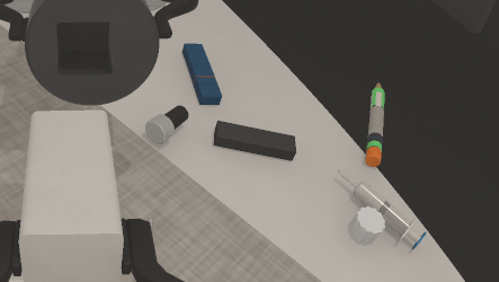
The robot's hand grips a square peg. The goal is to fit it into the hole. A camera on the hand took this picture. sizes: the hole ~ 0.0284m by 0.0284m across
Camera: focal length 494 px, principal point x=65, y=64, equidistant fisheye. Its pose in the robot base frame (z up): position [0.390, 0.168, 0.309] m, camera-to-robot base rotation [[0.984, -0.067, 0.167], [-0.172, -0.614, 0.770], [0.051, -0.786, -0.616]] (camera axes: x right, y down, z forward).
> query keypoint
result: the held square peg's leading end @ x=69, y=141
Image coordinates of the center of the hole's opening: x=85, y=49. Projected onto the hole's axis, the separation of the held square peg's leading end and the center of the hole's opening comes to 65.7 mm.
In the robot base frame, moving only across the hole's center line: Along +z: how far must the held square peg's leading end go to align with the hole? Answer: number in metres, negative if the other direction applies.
+0.0086
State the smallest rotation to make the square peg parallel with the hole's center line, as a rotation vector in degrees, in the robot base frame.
[0, 0, 0]
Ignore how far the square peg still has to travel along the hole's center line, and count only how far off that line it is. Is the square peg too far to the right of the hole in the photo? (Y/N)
N
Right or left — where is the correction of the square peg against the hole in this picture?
Right
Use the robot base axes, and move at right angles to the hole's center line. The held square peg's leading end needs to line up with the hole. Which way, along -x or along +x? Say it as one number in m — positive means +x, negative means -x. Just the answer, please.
+0.0080
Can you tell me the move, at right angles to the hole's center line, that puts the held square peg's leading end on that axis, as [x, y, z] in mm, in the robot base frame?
[8.0, 0.3, 8.6]
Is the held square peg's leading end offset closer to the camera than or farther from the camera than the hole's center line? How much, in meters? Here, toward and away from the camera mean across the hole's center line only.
0.0079 m farther
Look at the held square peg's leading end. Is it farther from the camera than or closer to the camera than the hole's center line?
Farther
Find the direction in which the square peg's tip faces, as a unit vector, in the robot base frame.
[0.18, 0.96, -0.20]
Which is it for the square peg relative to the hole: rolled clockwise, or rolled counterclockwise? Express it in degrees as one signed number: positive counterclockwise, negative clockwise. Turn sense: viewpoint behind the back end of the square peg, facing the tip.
0
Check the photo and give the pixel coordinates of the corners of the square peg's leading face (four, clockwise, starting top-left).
x=30, y=111, x=107, y=109, x=105, y=169, x=34, y=170
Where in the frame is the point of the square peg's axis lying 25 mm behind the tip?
x=70, y=184
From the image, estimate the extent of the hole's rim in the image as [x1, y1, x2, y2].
[55, 21, 114, 75]
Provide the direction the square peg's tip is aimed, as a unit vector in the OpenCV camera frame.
[0.00, -0.45, 0.89]
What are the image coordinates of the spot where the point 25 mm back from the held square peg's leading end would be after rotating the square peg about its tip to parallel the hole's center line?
x=70, y=184
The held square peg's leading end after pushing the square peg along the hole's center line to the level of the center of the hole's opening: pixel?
x=68, y=64
